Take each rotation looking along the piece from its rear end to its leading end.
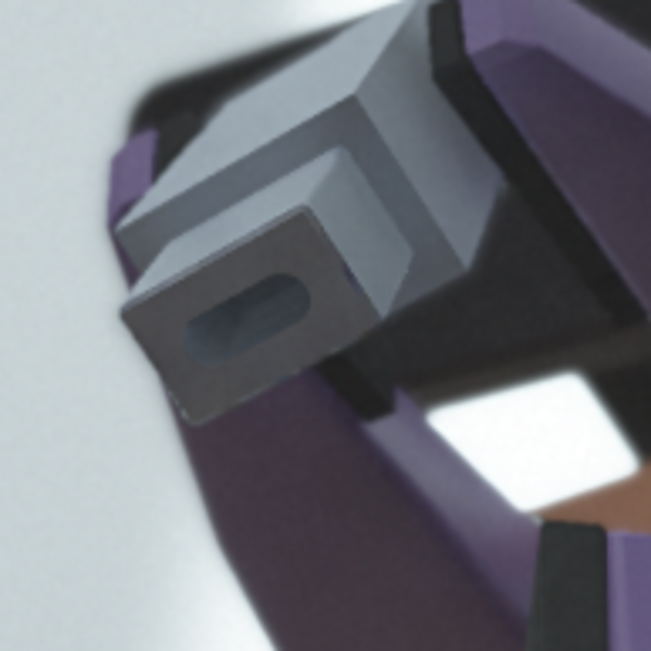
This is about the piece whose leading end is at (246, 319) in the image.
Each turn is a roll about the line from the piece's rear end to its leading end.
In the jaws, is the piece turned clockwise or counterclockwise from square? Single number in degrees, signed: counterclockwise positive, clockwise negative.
-6

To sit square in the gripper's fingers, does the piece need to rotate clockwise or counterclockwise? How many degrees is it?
Counterclockwise, 6°
